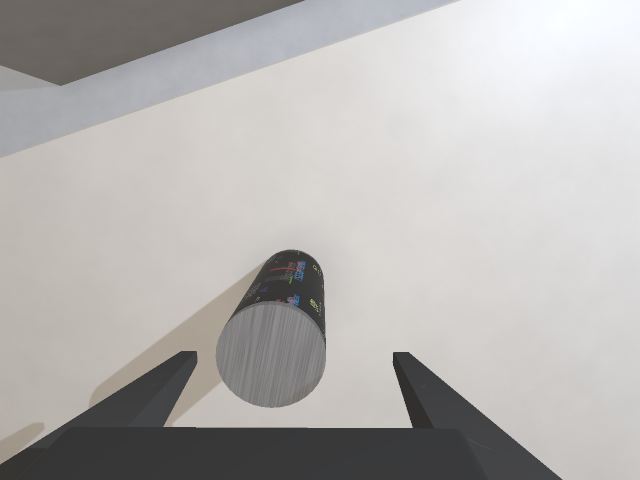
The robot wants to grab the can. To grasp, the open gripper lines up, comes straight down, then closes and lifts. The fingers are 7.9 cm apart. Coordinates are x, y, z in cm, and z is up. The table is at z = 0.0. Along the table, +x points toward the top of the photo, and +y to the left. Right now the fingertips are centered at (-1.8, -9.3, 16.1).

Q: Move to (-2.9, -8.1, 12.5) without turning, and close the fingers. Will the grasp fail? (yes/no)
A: no
